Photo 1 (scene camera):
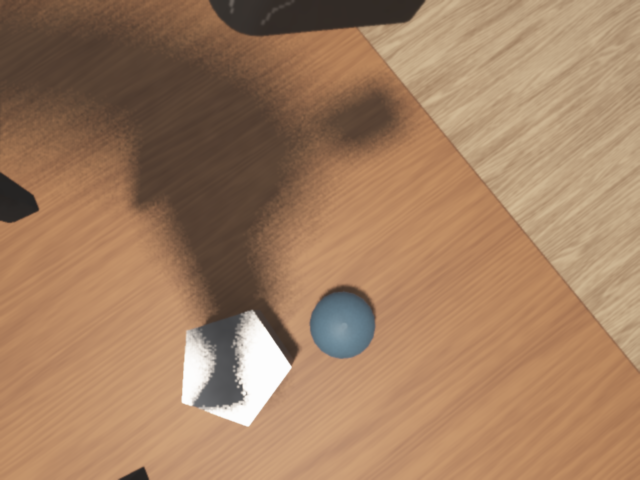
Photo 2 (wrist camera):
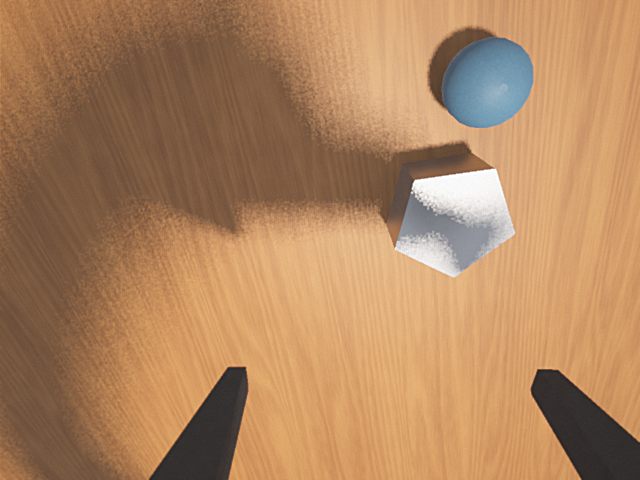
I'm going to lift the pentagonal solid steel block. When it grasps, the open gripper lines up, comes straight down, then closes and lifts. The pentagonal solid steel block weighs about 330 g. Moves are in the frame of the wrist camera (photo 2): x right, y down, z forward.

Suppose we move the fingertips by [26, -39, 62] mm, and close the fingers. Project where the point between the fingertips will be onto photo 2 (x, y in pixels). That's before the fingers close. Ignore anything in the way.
[419, 250]

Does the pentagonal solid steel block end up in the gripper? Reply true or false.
false

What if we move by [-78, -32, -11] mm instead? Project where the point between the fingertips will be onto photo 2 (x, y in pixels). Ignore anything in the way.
[127, 282]

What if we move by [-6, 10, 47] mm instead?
[356, 360]

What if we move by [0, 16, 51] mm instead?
[368, 372]

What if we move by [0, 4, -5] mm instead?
[392, 397]
